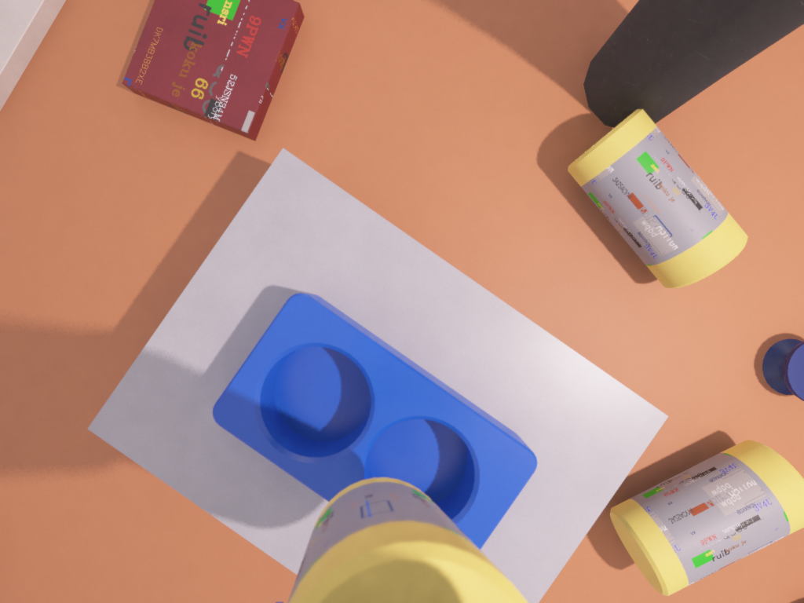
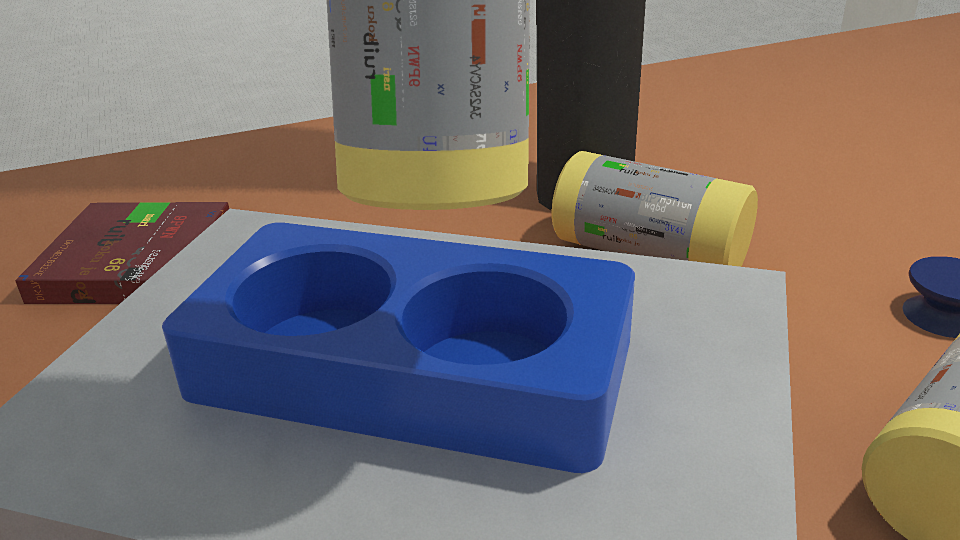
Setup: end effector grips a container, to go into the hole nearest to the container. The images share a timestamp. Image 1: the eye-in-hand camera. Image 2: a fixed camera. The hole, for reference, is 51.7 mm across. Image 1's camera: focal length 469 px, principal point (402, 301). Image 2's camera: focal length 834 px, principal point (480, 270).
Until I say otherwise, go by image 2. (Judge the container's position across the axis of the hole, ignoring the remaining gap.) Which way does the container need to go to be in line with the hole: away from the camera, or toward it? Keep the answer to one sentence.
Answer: It needs to go away from the camera.
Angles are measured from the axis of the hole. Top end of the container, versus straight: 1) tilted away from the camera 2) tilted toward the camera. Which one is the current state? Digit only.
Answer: 1
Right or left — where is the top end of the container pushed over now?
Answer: It is pushed over to the right.
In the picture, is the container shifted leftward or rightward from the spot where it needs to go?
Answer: It's shifted leftward.
